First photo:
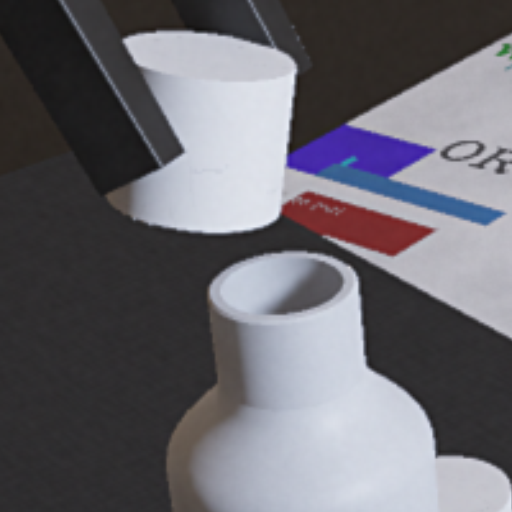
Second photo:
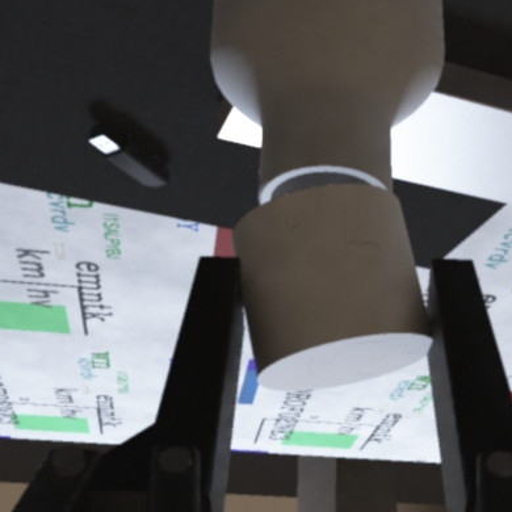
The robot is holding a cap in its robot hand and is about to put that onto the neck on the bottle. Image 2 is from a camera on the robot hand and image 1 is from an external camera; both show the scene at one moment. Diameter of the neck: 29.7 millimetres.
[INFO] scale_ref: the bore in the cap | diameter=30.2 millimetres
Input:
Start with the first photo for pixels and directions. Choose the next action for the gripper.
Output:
Swing the cap's tail end 11.9° left and 6.2° towards the camera, pivoting on its leading end. Shift the cap 15.3 mm right and 9.0 mm towards the camera. Then guide it straight on.
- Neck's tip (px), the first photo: [282, 285]
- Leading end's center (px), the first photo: [193, 203]
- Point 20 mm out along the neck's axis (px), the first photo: [272, 192]
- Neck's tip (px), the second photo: [325, 201]
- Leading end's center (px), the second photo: [315, 223]
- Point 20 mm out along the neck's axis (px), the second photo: [324, 283]
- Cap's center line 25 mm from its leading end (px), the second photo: [341, 342]
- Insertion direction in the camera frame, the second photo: [0.02, -0.91, 0.41]
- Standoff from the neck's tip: 15.4 mm
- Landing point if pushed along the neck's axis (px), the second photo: [316, 156]
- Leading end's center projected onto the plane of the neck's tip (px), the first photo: [202, 273]
